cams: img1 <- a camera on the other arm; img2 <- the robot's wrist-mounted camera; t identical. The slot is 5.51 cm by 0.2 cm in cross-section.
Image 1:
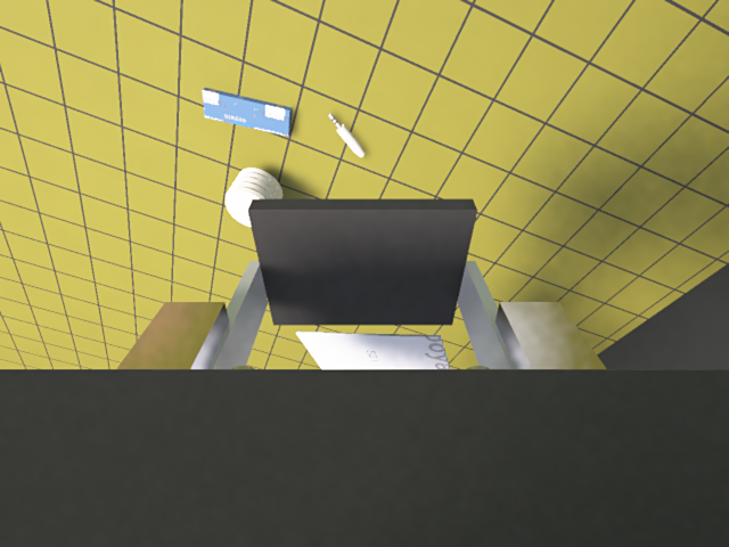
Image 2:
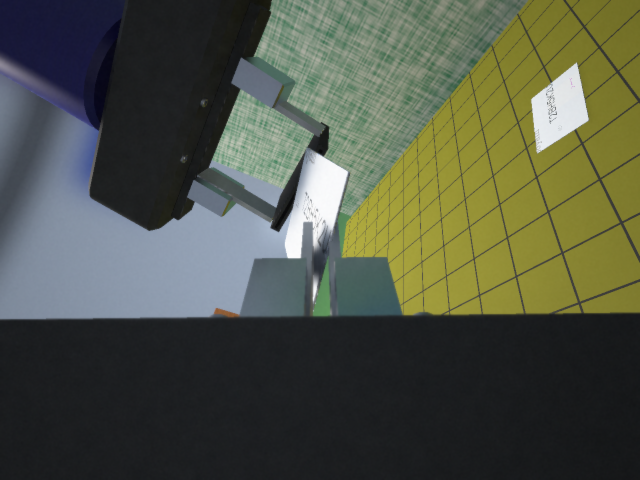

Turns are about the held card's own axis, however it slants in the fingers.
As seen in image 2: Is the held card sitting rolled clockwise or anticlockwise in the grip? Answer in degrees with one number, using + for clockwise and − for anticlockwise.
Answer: 15
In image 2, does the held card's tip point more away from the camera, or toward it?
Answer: away
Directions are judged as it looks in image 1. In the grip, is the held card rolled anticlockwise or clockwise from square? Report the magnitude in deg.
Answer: anticlockwise, 15°
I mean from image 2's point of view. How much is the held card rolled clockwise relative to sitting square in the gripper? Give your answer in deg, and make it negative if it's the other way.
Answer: 15
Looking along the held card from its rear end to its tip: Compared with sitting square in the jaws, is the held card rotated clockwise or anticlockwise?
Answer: clockwise
